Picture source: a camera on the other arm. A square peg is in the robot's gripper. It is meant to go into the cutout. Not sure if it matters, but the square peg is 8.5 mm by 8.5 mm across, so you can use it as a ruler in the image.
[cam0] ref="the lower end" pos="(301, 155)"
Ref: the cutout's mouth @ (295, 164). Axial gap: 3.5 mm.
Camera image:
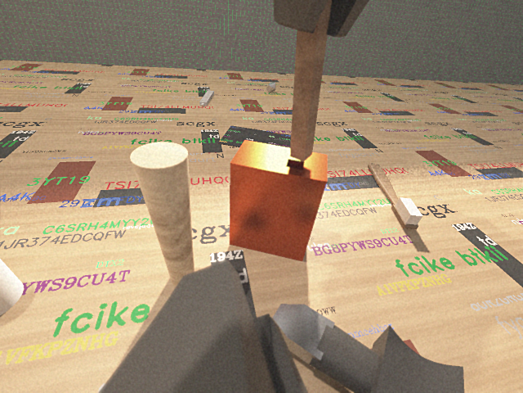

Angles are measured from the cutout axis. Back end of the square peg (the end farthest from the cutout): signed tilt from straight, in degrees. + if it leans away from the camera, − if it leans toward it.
-5°

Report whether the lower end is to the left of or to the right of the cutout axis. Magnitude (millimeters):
right, 2.0 mm

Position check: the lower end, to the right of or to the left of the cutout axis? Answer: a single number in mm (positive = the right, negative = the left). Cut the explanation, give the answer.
2.0

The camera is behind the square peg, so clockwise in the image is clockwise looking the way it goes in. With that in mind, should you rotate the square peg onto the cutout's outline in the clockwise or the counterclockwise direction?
Rotate it in the counterclockwise direction.

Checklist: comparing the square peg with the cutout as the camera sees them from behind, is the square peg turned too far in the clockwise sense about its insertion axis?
Yes

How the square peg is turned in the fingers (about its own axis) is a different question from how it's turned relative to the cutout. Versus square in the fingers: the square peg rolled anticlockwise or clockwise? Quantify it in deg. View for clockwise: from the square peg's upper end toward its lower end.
Unclear from this view: probably between 9° clockwise and 20° anticlockwise. A closer look or another angle would help.

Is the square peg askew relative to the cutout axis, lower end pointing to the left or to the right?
right

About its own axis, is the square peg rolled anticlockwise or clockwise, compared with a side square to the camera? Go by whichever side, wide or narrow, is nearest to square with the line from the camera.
clockwise

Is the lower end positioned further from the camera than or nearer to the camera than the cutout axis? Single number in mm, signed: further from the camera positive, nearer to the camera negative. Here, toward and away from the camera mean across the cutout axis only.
3.6

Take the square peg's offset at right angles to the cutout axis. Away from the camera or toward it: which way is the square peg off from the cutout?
away

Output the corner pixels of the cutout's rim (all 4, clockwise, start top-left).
(287, 158), (304, 161), (303, 170), (285, 166)

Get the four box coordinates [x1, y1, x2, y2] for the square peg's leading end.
[289, 149, 312, 161]

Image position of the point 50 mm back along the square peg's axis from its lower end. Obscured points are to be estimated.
(311, 44)

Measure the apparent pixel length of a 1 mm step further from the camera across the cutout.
0.9

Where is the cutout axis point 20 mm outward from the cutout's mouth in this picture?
(302, 127)

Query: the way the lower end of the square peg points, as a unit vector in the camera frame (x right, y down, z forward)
[0.03, 0.75, 0.66]

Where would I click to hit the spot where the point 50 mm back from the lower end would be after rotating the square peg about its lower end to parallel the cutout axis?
(324, 44)

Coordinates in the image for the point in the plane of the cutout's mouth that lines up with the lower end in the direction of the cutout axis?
(299, 161)
